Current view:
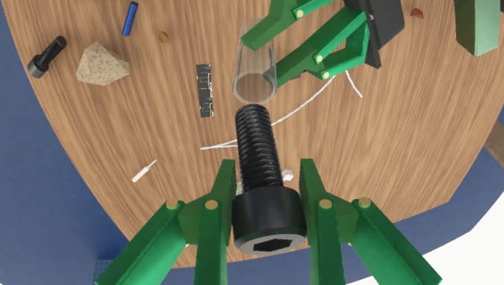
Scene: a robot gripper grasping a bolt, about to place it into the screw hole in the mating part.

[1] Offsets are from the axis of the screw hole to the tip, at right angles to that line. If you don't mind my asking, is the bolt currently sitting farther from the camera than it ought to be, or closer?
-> farther

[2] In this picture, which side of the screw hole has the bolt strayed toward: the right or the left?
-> It has strayed toward the left.

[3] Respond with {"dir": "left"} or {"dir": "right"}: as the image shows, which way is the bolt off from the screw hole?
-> {"dir": "left"}

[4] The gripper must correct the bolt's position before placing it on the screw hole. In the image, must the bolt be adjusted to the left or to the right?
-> To the right

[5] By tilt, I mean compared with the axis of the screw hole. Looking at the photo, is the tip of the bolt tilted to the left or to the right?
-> To the left.
